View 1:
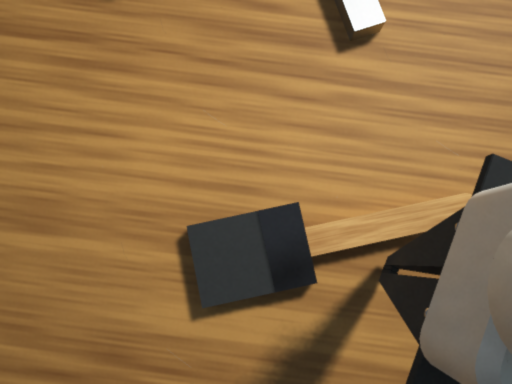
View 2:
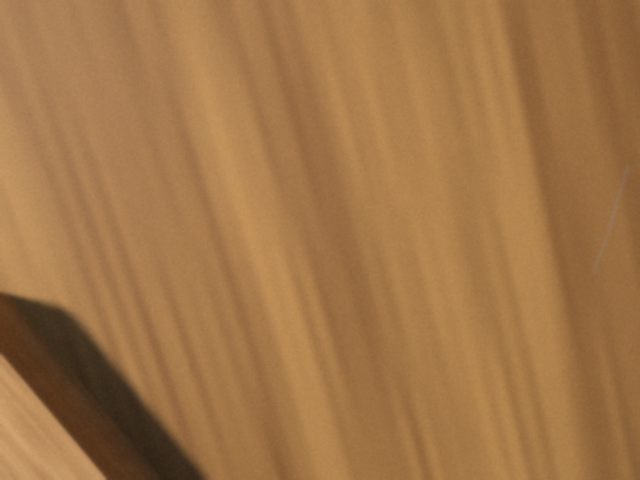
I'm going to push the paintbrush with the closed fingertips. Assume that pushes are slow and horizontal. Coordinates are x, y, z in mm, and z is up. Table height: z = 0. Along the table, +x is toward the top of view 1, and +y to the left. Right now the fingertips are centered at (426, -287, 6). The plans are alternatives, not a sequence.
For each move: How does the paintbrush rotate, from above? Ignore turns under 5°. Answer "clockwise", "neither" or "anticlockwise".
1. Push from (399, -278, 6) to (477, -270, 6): anticlockwise
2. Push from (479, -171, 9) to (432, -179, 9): anticlockwise
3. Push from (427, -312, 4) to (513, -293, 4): anticlockwise
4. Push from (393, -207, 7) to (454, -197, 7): clockwise
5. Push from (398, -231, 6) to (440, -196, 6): clockwise
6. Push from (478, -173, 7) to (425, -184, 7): anticlockwise
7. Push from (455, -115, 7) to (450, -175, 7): neither
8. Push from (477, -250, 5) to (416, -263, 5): clockwise
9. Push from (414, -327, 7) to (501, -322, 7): anticlockwise
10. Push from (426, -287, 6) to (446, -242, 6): anticlockwise
